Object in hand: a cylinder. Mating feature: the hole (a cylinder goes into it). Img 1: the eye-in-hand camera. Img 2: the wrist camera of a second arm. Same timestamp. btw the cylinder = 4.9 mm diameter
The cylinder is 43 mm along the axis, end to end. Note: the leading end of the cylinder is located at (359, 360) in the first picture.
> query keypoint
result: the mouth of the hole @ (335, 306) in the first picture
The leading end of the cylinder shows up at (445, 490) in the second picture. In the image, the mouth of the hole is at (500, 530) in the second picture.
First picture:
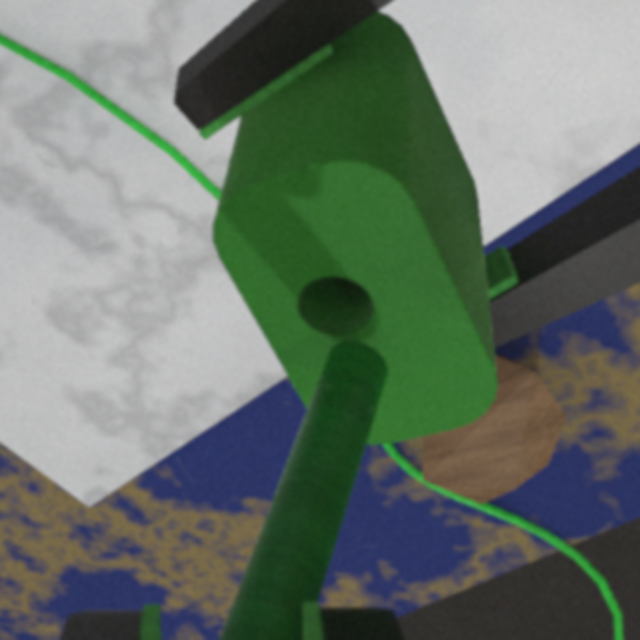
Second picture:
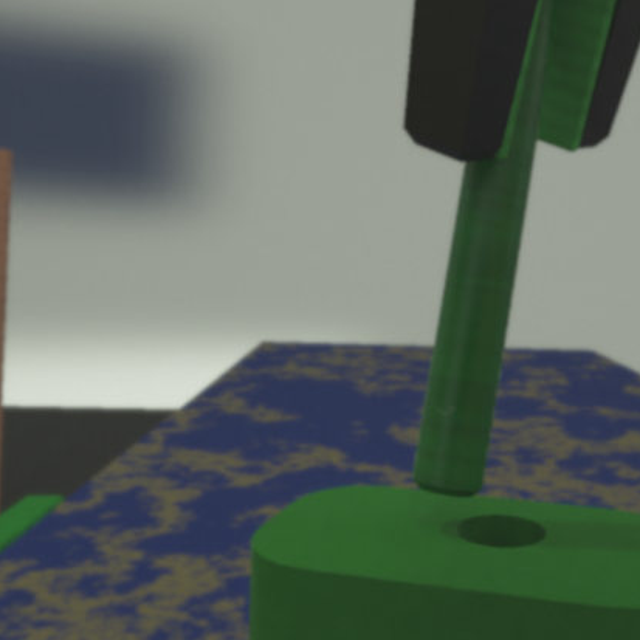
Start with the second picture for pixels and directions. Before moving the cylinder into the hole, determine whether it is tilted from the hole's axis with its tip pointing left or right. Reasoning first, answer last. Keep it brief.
Tip at (445, 490)
20 mm back along its center line: (492, 203)
If it were straight, that would be at (455, 195)
The difference has a component of 37.2 px right
At about 14.53 px/mm, that's 37.2 / 14.53 = 2.6 mm
Its rear end leans asin(2.6 / 20) = 7° that way, so its tip points left
Answer: Left
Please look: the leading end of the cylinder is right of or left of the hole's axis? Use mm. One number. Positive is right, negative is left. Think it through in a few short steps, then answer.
Tip at (445, 490), hole at (500, 530)
Gap along the axis ≈ 2.5 mm
Pushed straight in, it lands at (444, 527)
Its miss has a component of 56.1 px left
Scale that way ≈ 14.78 px/mm
Offset = 56.1 / 14.78 = 3.8 mm
Answer: -3.8
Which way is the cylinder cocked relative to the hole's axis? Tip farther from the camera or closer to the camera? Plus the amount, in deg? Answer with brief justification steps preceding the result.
If it were straight, the cylinder would be seen about 72° from end-on
It's seen about 81° from end-on
Its rear end leans 81 - 72 = 9° farther from the camera, so its tip points closer to the camera
Answer: 9° closer
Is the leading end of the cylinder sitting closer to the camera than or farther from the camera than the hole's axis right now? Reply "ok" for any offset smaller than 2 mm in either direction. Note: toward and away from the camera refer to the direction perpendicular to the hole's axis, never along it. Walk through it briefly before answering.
The second picture: tip at (445, 490), hole at (500, 530)
The first picture: tip at (359, 360), hole at (335, 306)
Let g be the gap along the axis, d the offset away from the second picture's camera, and s the offset to the right in the second picture
s ≈ -3.8 mm
In the second picture it looks 2.4 mm out along the axis: 0.94 g + 0.34 d + 0.01 s = 2.4
In the first picture it looks 2.2 mm across the axis (right is positive): -0.78 d - 0.62 s = 2.2
Solving: g = 2.5 mm, d = 0.2 mm
Answer: ok
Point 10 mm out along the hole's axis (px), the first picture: (327, 400)
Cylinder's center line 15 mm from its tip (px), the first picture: (307, 512)
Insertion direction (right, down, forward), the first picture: [0.14, -0.47, 0.87]
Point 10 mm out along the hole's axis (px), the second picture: (505, 383)
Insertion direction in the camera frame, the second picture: [-0.03, 1.00, 0.03]
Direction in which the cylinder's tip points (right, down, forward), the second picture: [-0.16, 0.98, -0.12]
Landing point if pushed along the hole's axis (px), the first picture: (360, 338)
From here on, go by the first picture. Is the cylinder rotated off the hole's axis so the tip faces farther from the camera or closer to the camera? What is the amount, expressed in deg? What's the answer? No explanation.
1° farther
